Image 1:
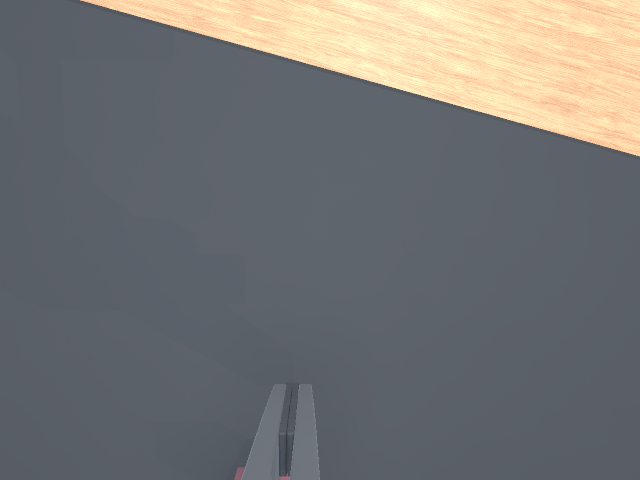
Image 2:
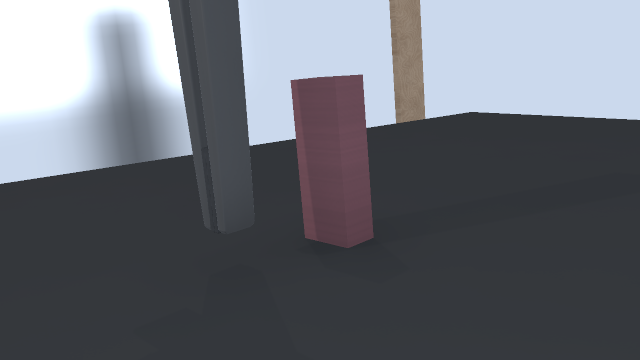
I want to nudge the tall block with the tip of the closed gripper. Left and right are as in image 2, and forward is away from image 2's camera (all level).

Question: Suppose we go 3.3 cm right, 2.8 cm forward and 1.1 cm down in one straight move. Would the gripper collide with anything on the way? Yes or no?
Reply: Yes
